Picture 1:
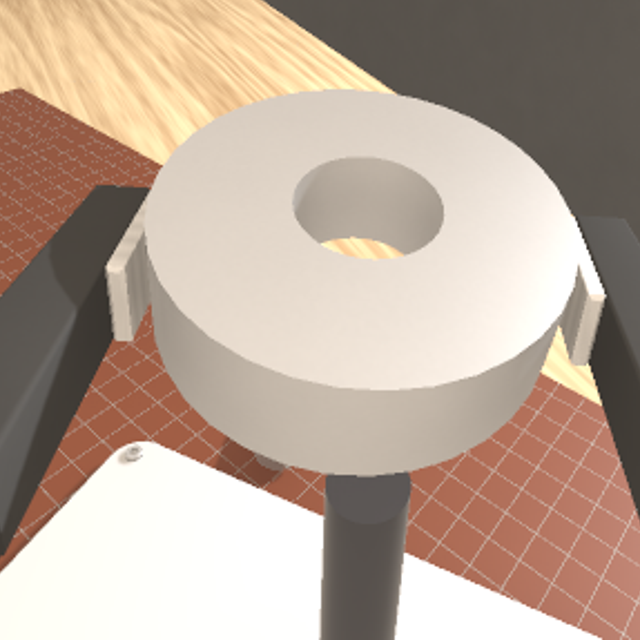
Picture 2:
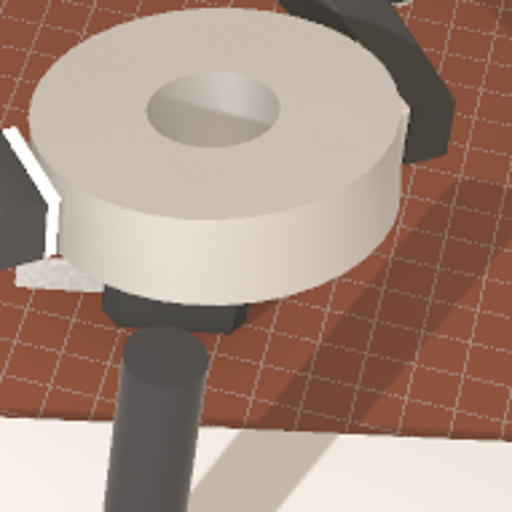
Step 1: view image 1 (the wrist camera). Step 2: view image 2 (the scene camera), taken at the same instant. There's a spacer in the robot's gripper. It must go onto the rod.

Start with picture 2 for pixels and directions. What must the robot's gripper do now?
Tilt the spacer's rear end 8° right and 6° toward the camera, pivoting on its leading end. Move the spacer 4 mm left. Then guide it straight on.

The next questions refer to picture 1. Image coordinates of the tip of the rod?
(368, 483)

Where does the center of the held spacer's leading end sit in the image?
(357, 287)

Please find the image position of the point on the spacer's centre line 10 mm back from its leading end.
(365, 232)

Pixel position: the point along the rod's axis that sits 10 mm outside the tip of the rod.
(371, 436)

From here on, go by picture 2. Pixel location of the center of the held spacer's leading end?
(215, 194)

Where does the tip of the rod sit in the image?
(165, 356)

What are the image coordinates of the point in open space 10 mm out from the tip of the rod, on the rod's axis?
(171, 310)

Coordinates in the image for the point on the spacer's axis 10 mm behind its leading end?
(214, 137)

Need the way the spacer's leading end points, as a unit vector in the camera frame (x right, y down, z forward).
[0.11, 0.82, 0.56]

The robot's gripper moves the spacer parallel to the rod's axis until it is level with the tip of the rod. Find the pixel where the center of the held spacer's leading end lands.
(192, 361)

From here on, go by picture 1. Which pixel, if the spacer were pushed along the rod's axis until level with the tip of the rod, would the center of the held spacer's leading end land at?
(347, 469)

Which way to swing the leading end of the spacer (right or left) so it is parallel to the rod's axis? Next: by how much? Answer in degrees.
Right, 4°

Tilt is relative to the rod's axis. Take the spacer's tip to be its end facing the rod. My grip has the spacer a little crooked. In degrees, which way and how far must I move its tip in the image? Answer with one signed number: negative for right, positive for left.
-4°
